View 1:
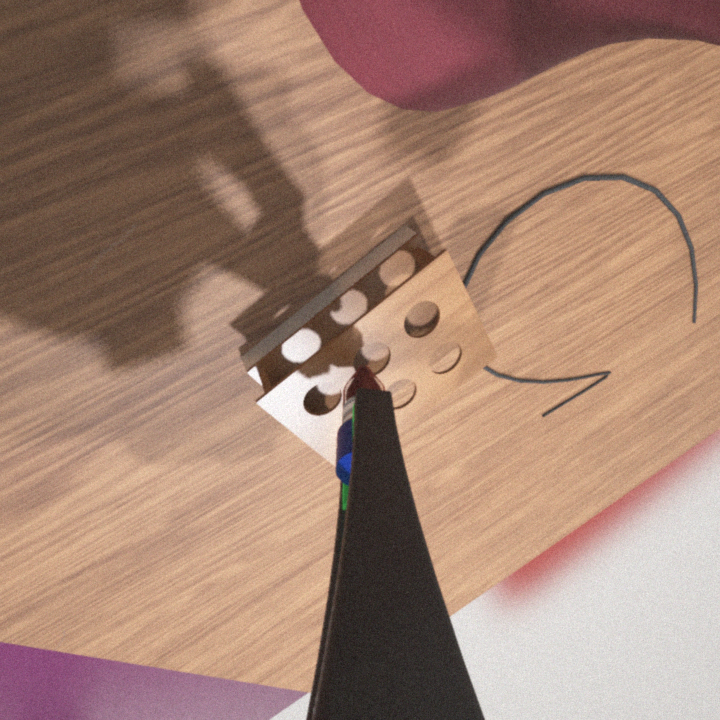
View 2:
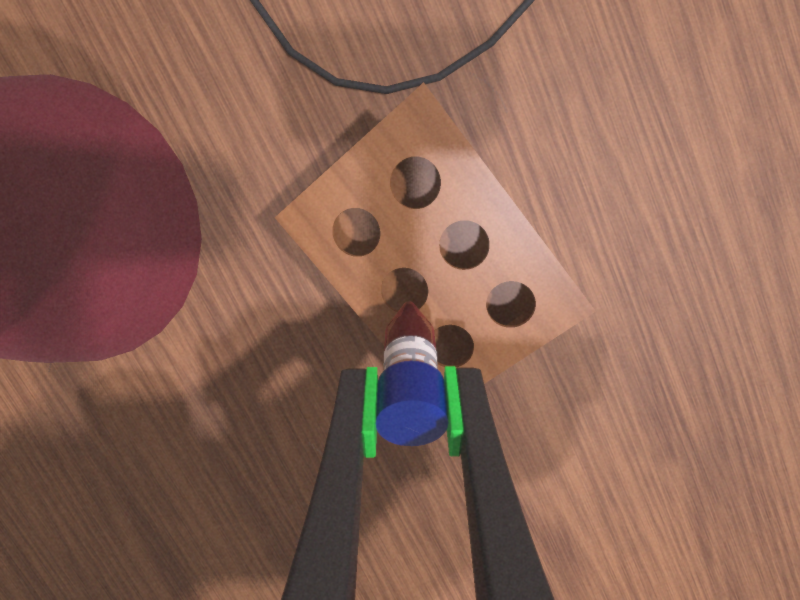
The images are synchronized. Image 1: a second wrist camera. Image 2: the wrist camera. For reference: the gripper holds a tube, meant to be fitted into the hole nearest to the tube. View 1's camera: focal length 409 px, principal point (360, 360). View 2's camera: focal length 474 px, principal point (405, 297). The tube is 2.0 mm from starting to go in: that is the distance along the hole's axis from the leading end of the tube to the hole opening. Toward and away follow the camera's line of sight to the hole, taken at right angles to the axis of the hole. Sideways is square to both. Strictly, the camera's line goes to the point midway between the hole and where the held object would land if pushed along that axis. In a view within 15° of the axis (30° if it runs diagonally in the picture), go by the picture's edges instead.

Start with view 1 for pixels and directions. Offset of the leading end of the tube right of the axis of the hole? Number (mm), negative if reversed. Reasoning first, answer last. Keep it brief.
Leading end at (363, 368), hole at (372, 359)
Gap along the axis ≈ 2.0 mm
Pushed straight in, it lands at (361, 365)
Its miss has a component of 11.8 px left
Scale that way ≈ 3.03 px/mm
Offset = 11.8 / 3.03 = 3.9 mm
=> -3.9
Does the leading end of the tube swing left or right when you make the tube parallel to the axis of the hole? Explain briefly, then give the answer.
Leading end at (363, 368)
10 mm back along its center line: (364, 388)
If it were straight, that would be at (376, 385)
The difference has a component of 11.6 px left
At about 3.26 px/mm, that's 11.6 / 3.26 = 3.6 mm
Its tail end leans asin(3.6 / 10) = 21° that way, so its leading end points right
=> left
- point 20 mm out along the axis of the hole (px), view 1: (399, 394)
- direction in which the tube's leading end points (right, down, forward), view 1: [-0.01, -0.61, 0.79]
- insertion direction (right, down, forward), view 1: [-0.37, -0.50, 0.78]
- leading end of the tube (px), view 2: (409, 305)
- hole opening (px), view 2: (404, 290)
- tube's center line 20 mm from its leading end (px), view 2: (410, 356)
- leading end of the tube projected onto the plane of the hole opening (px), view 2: (409, 303)
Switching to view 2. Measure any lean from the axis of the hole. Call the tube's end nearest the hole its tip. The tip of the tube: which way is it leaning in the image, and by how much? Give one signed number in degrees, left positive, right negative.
14°
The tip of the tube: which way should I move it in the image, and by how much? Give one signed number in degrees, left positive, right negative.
-14°
